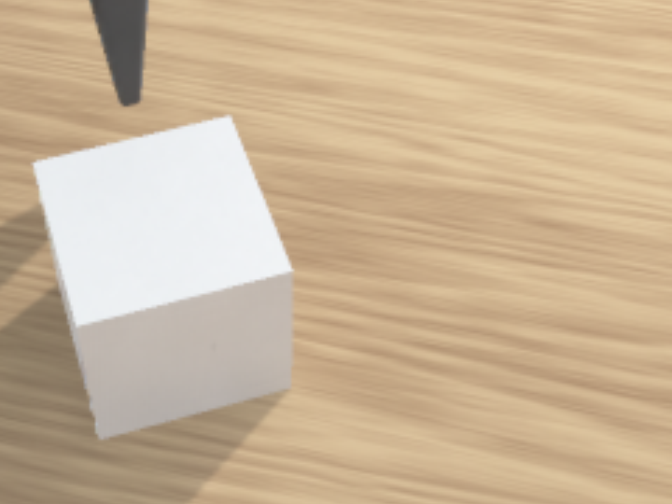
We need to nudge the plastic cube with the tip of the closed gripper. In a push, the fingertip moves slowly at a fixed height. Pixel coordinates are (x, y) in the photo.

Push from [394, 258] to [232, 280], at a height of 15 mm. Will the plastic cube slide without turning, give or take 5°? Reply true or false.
true
